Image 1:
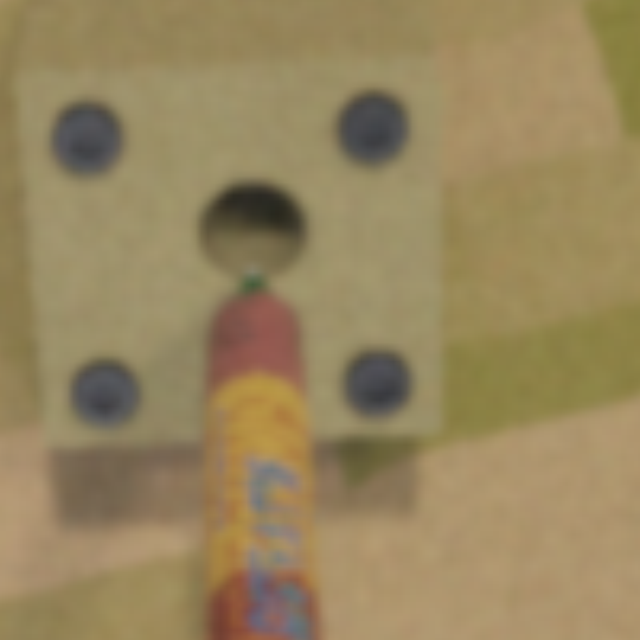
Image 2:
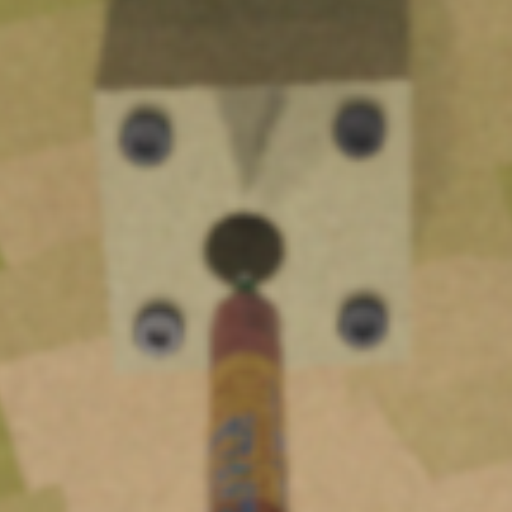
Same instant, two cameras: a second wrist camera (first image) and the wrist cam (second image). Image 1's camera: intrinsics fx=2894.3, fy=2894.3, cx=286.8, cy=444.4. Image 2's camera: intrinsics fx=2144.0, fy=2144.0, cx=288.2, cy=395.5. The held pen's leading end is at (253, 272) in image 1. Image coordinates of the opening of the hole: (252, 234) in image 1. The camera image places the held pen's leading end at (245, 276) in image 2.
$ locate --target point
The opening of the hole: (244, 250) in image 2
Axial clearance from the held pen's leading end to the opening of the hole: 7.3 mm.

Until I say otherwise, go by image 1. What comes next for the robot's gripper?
It's lined up and straight, so push it straight in.
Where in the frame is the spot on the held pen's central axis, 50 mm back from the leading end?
(261, 586)
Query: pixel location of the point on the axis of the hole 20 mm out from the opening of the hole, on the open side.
(255, 338)
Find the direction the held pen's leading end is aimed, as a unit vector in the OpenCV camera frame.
[-0.02, -0.47, 0.88]
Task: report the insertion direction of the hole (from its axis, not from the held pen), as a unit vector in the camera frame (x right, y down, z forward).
[-0.02, -0.47, 0.88]
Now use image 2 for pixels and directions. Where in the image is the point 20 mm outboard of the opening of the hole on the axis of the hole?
(245, 328)
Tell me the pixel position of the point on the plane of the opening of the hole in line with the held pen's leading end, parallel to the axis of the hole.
(245, 249)
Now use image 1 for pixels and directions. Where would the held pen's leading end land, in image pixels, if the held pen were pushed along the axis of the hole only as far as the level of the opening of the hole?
(252, 235)
